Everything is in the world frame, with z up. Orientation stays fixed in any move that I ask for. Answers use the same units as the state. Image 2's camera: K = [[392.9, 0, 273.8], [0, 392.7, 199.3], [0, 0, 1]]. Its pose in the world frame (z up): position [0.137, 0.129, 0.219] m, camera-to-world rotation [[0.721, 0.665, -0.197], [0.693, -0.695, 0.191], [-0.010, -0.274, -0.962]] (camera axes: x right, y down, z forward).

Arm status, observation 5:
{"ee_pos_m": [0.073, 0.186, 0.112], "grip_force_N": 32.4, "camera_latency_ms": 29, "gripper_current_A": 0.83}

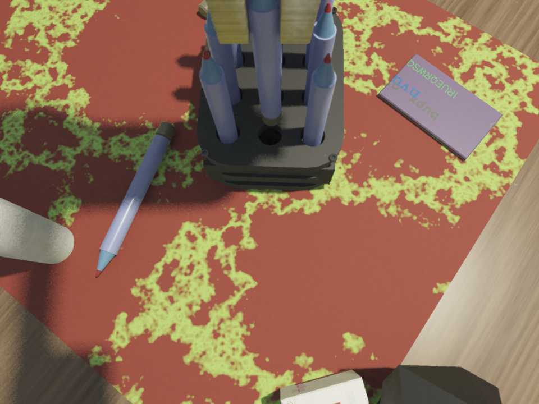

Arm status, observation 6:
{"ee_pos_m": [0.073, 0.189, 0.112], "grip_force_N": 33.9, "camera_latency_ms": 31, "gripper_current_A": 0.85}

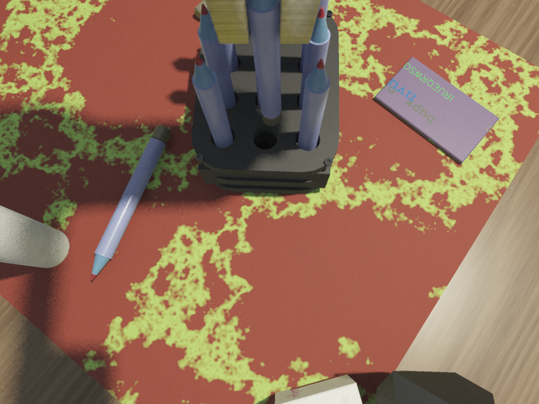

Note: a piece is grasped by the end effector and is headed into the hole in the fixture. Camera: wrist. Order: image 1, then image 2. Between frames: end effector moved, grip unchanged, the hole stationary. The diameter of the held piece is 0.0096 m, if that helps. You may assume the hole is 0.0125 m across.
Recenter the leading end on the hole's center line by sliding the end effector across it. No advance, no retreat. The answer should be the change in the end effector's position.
[0.003, -0.008, 0.000]
